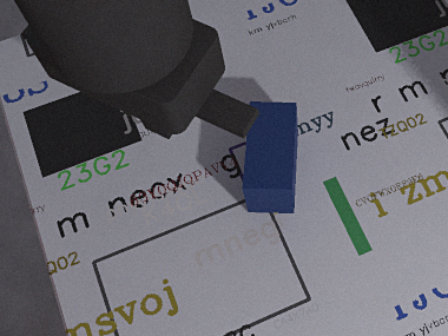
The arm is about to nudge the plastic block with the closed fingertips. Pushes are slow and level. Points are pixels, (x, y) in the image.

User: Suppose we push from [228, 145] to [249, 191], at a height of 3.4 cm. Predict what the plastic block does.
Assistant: It slides, and turns counterclockwise by about 15° (seen from above).
